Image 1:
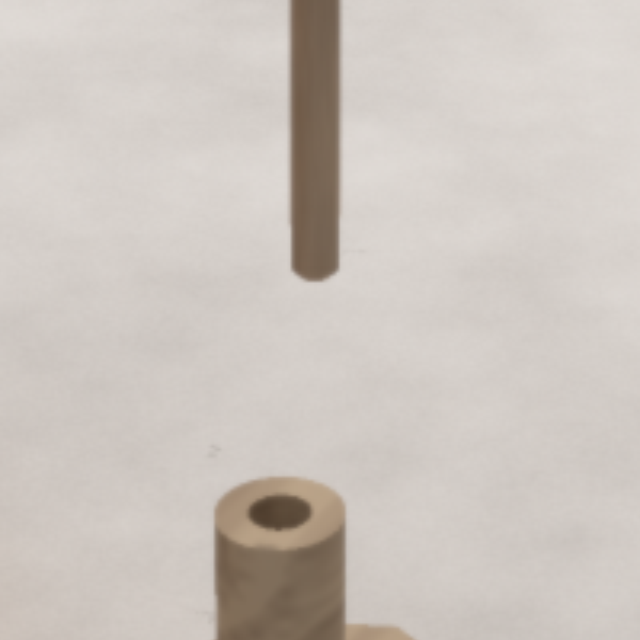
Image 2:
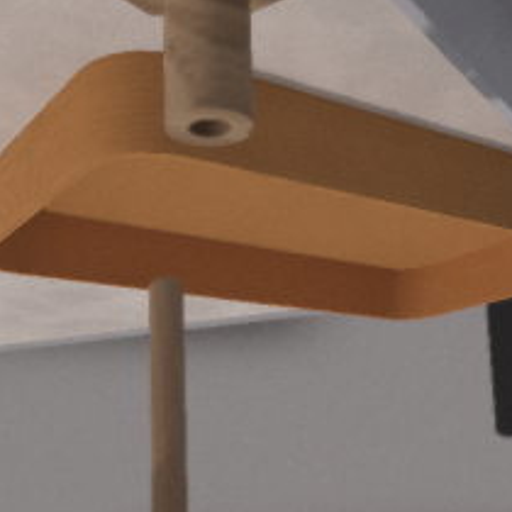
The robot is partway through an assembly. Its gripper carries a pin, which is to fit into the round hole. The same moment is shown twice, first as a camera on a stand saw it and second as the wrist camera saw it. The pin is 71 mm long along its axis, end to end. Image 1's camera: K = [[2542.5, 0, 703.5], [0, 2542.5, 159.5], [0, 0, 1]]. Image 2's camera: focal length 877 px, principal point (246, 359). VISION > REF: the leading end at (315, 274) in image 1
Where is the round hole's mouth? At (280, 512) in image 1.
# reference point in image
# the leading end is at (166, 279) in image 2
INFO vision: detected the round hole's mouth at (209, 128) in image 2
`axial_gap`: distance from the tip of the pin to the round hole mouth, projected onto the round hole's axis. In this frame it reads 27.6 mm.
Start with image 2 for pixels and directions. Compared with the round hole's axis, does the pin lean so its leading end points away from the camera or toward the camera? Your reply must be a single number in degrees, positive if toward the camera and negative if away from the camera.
0.0
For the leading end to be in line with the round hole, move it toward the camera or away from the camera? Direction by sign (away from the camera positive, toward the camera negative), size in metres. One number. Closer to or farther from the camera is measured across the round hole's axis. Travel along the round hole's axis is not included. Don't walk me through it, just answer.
0.0035
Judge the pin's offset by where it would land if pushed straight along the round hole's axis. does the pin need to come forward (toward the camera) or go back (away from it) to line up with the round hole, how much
back, 3.5 mm
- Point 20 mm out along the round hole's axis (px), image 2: (212, 240)
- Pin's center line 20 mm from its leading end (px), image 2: (168, 402)
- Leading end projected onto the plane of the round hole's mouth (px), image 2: (163, 119)
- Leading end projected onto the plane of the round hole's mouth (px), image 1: (314, 476)
